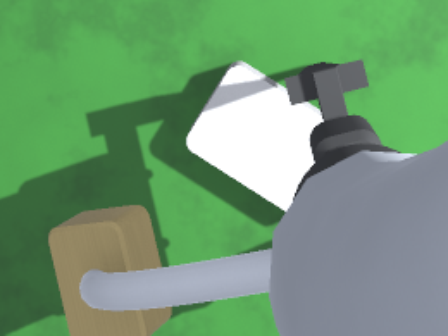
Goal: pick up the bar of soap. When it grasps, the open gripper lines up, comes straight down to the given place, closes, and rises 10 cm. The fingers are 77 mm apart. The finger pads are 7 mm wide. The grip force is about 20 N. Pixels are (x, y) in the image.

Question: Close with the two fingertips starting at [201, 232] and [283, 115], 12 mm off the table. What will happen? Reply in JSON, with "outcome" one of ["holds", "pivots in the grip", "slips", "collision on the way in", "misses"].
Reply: {"outcome": "collision on the way in"}
